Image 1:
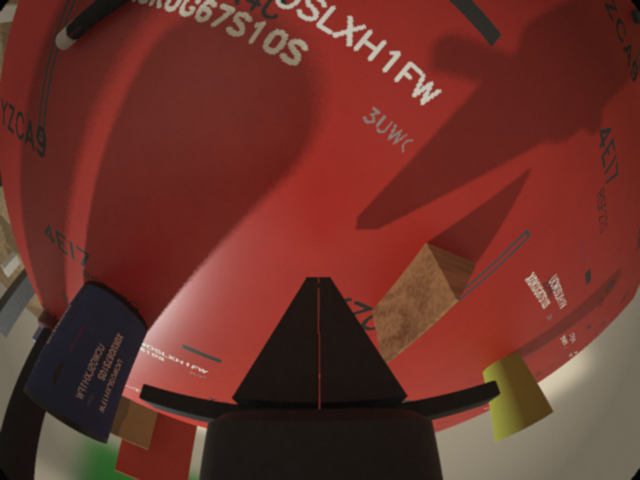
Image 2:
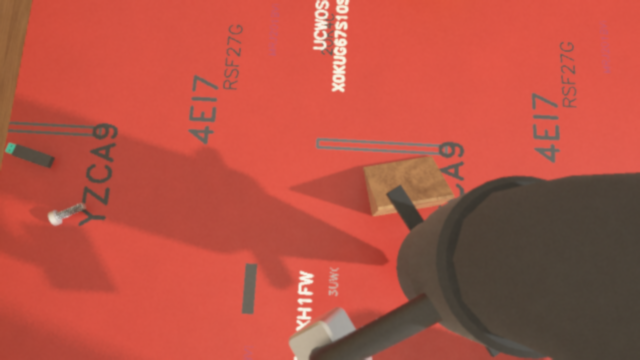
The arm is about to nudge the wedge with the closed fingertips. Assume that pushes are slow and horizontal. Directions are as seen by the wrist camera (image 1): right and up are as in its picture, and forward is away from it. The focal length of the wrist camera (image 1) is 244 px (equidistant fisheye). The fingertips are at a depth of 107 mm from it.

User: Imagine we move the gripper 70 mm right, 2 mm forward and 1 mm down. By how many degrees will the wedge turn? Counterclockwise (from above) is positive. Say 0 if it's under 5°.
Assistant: -44

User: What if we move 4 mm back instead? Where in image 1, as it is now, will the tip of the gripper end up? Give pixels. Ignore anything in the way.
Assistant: (318, 282)

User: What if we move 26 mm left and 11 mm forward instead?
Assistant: (265, 276)
